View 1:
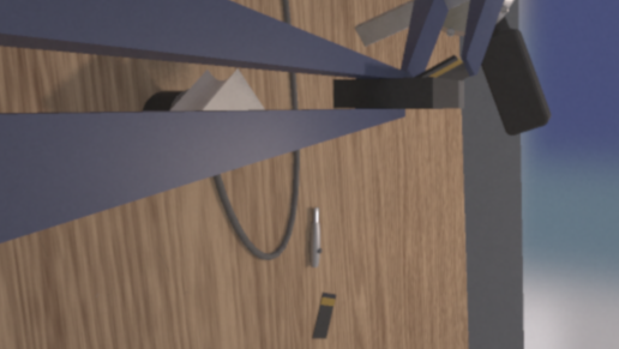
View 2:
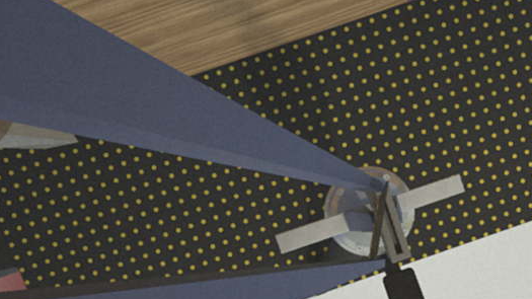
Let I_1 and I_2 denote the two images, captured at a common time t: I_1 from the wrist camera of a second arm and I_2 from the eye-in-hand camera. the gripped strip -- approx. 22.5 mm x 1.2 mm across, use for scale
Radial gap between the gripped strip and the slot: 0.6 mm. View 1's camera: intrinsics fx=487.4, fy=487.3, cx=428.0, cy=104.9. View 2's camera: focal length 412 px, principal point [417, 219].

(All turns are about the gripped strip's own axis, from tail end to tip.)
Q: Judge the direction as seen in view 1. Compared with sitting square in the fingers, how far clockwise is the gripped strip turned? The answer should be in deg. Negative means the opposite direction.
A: -8
